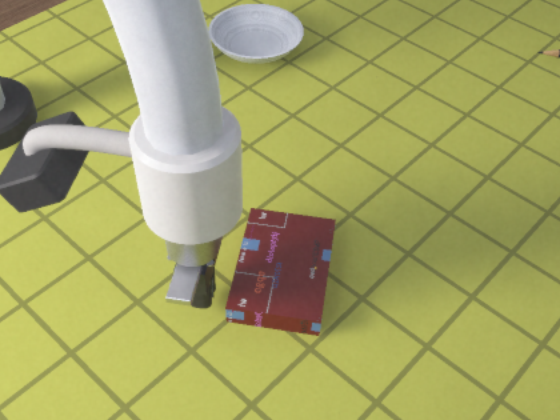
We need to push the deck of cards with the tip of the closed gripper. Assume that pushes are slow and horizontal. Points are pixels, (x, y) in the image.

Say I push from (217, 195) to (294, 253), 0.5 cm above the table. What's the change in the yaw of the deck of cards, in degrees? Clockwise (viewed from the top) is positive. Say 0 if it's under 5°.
36
